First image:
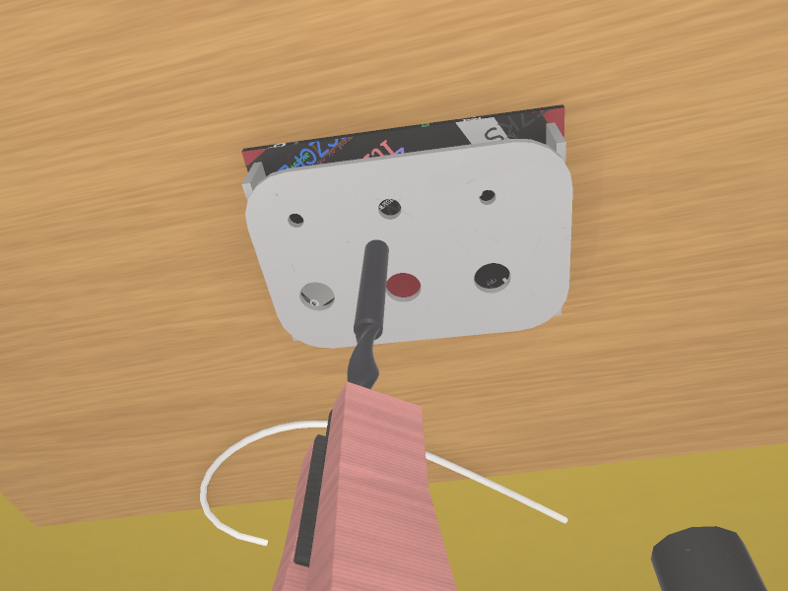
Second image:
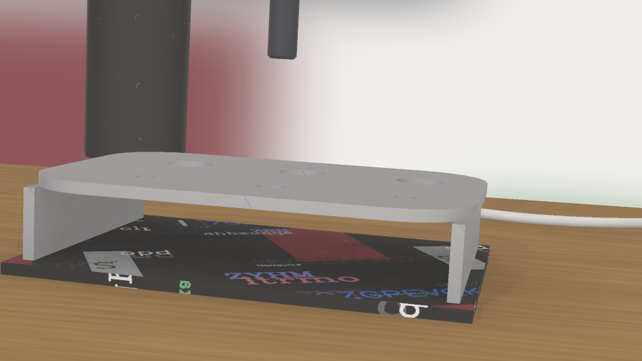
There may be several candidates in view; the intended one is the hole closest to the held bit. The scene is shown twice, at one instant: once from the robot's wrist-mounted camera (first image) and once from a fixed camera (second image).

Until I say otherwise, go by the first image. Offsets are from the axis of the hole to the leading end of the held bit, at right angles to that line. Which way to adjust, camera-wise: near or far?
Far.
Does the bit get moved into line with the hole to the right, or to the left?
right
